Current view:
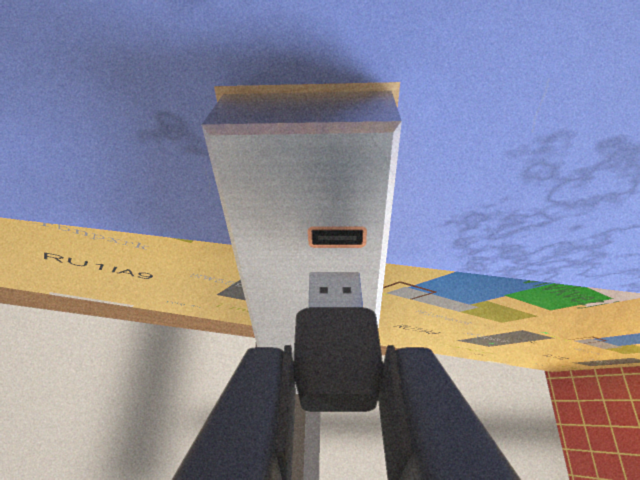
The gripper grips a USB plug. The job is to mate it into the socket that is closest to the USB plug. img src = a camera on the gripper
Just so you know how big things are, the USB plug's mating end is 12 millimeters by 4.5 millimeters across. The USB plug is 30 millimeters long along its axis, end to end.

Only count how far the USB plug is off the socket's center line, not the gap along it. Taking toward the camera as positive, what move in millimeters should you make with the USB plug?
6.8 mm

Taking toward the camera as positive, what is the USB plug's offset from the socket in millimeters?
-6.8 mm

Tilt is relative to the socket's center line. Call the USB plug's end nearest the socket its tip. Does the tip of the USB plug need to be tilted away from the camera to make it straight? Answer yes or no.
yes

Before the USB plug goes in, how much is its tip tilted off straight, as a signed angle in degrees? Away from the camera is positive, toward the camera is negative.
-3°

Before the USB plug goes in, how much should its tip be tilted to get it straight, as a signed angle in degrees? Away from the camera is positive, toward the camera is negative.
+3°

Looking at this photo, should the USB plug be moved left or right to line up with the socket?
It should be moved right.

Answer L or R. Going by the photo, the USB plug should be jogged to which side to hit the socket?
R

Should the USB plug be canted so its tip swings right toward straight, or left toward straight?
Right
